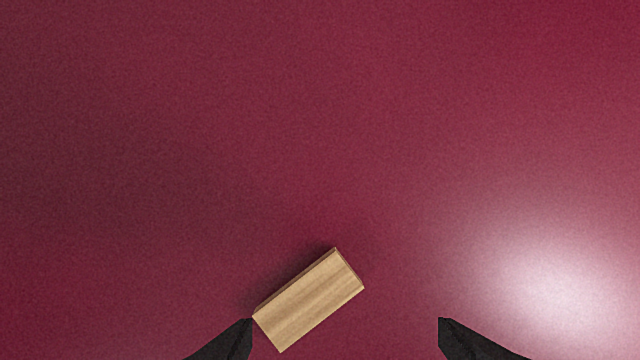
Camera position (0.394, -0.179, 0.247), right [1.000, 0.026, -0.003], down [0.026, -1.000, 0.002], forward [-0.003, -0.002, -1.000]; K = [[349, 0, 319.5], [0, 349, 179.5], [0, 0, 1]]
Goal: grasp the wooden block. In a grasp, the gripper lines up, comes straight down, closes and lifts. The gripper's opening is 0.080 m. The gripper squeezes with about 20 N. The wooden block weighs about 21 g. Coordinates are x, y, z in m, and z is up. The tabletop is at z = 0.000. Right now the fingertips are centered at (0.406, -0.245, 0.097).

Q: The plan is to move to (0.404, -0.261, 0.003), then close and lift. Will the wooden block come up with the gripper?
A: No
